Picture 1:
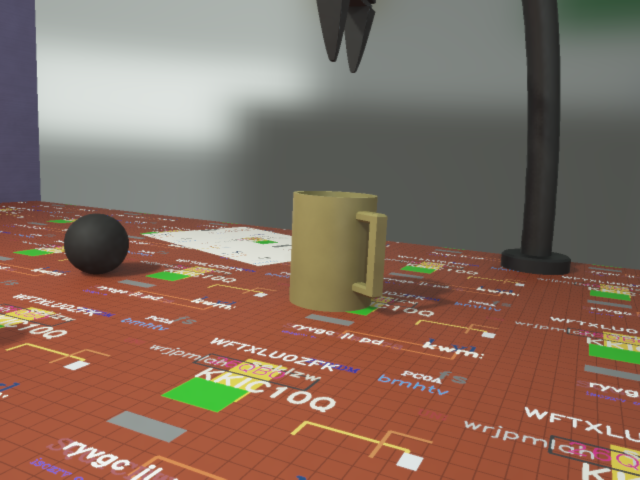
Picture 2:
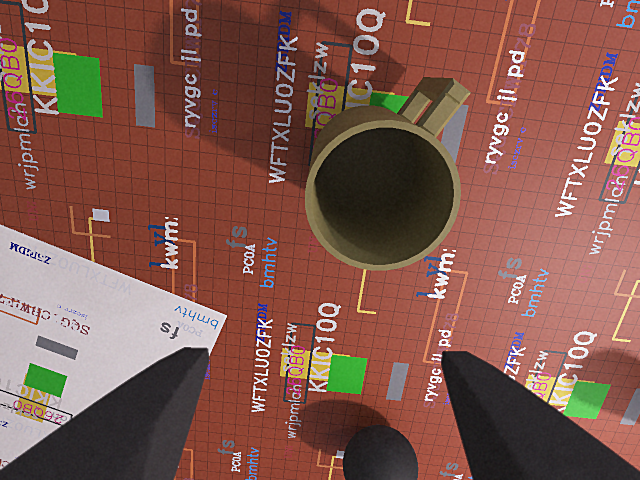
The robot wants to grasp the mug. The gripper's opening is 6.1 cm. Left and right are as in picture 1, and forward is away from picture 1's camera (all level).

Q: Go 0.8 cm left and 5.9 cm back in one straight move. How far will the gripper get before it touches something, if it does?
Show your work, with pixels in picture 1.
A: Path of the gripper's tip: (343, 67) to (336, 56)
Height above the table: 22.7 cm to 22.7 cm
Nothing is in the way.
Answer: All the way
